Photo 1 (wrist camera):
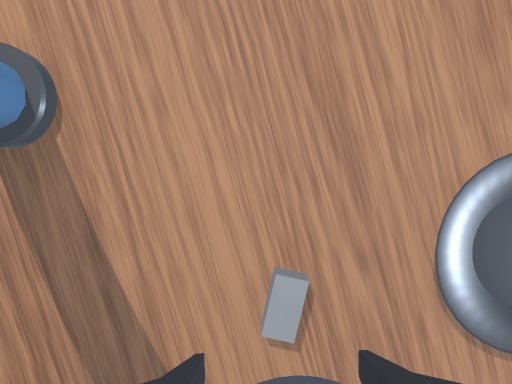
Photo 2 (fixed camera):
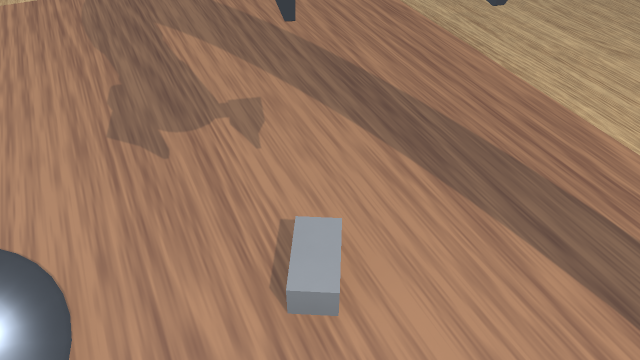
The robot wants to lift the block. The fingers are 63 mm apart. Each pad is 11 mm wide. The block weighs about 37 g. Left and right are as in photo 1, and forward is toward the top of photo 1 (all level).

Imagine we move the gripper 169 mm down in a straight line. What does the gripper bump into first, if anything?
Nothing
